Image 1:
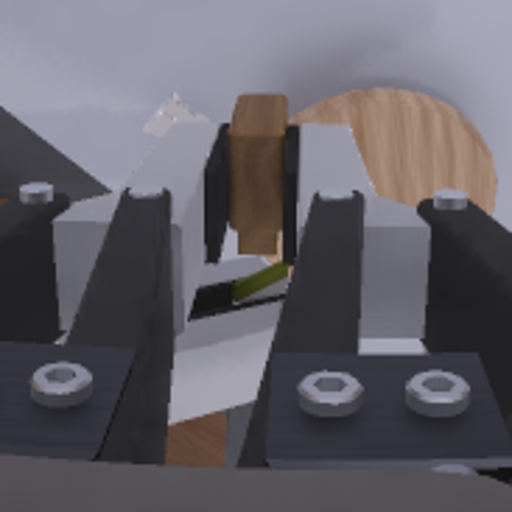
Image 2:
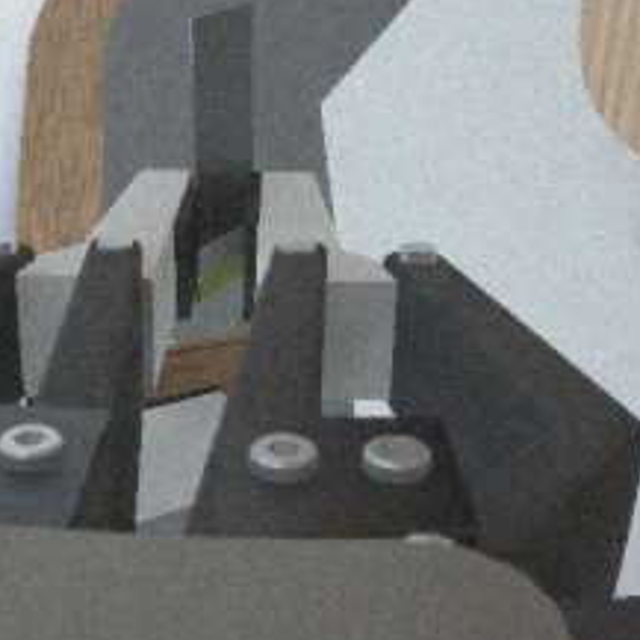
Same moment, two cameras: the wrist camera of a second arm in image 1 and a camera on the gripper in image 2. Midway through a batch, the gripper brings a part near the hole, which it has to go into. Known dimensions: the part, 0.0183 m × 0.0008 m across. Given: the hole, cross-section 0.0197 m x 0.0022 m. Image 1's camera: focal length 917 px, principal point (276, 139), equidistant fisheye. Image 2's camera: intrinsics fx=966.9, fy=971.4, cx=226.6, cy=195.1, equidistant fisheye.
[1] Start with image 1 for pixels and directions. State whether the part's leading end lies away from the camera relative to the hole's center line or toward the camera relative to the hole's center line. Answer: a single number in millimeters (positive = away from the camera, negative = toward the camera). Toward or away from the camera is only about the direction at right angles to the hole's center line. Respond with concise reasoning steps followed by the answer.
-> Image 1: tip at (262, 270), hole at (260, 229)
Image 2: tip at (226, 283), hole at (200, 347)
Let g be the gap along the axis, d the offset away from image 1's camera, and s the offset to the right in image 1
s ≈ 0.5 mm
In image 1 it looks 8.6 mm out along the axis: 0.92 g - 0.39 d = 8.6
In image 2 it looks 4.9 mm across the axis (right is positive): 0.94 d - 0.33 s = 4.9
Solving: g = 11.6 mm, d = 5.4 mm
Final answer: 5.4
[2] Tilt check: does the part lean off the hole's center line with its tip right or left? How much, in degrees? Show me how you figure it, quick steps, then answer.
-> Tip at (262, 270)
30 mm back along its center line: (254, 395)
If it were straight, that would be at (263, 392)
The difference has a component of 8.9 px left
At about 4.55 px/mm, that's 8.9 / 4.55 = 2.0 mm
Its back end leans asin(2.0 / 30) = 4° that way, so its tip points right
Final answer: 4 degrees right
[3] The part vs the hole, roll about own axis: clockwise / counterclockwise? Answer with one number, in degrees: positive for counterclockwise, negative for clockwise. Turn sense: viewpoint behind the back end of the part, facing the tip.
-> 34
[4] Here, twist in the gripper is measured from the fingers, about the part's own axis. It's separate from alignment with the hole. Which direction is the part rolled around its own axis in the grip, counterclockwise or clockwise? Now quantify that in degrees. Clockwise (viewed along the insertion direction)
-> 30 degrees clockwise
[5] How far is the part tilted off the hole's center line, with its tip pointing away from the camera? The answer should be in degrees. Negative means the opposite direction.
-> 2
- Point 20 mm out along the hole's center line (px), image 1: (260, 318)
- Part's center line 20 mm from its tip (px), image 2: (224, 178)
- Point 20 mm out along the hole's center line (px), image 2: (199, 243)
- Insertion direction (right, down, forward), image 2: [0.00, 0.96, 0.27]
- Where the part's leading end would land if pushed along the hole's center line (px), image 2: (226, 341)
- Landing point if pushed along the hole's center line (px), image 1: (262, 218)
